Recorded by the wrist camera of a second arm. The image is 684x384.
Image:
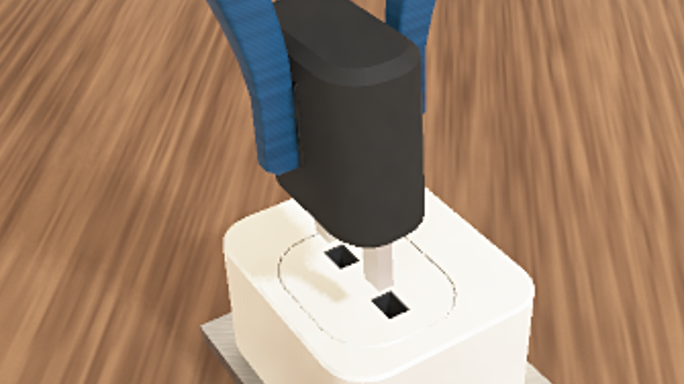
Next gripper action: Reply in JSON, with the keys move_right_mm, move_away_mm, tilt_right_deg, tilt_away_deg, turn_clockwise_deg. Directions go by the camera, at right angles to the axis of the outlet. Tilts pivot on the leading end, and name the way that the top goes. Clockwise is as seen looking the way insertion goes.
{"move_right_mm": 2.7, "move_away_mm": 5.4, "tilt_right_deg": 2, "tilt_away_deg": 0, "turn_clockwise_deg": 0}

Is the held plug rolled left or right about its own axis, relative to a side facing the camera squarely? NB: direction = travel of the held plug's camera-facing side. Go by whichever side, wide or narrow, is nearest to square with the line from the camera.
Right

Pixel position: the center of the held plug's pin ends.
(353, 258)

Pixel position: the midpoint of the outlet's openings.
(365, 279)

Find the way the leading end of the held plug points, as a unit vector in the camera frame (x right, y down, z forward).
[0.05, 0.79, 0.61]

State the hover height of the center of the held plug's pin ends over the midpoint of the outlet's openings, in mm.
11.7 mm

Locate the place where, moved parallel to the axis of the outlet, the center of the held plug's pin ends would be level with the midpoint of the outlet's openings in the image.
(354, 294)
